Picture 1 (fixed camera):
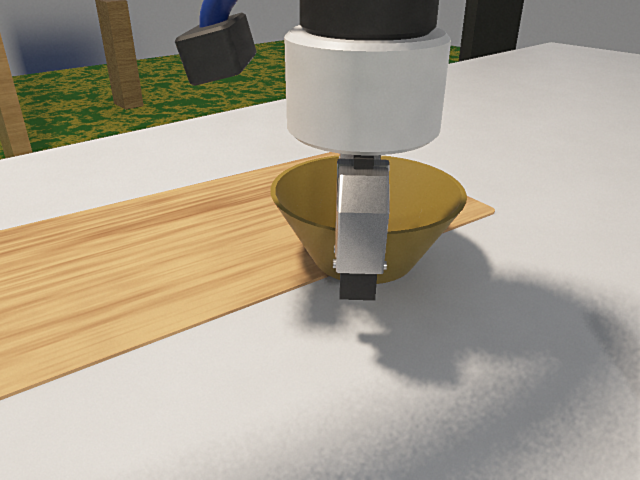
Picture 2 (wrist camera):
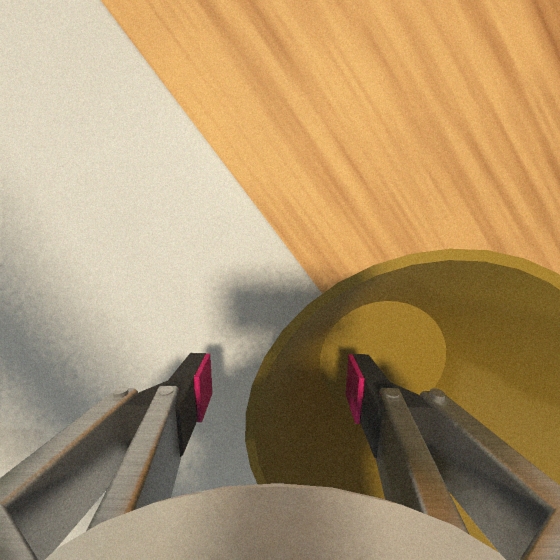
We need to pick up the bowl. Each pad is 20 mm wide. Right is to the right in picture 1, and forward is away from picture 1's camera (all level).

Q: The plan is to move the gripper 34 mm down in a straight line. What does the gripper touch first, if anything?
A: The bowl
